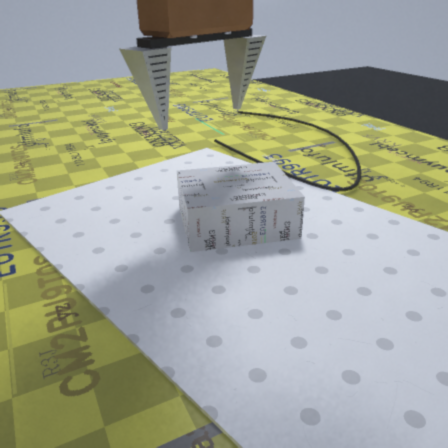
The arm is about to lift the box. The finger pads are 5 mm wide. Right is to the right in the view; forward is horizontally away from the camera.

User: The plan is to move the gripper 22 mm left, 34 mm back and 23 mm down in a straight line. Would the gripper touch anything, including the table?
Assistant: No
